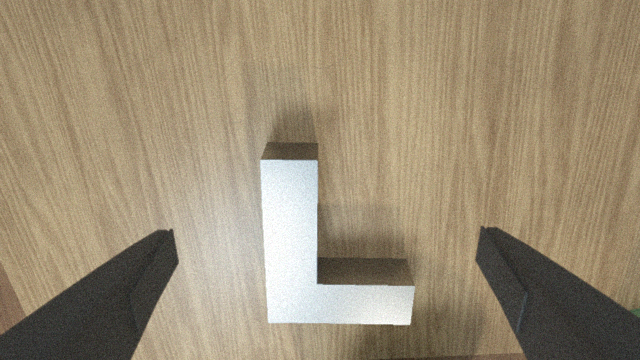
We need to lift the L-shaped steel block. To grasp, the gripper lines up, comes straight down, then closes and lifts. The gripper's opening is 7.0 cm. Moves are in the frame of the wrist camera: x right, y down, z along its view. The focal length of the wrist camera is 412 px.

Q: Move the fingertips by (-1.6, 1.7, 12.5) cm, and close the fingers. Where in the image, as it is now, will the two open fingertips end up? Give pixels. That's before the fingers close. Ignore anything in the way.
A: (227, 239) and (357, 238)

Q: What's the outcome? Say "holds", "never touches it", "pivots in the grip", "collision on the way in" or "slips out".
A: holds

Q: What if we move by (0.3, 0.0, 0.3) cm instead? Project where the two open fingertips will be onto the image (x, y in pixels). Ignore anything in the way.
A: (193, 243) and (484, 241)

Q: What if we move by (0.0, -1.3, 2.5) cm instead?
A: (206, 188) and (444, 185)
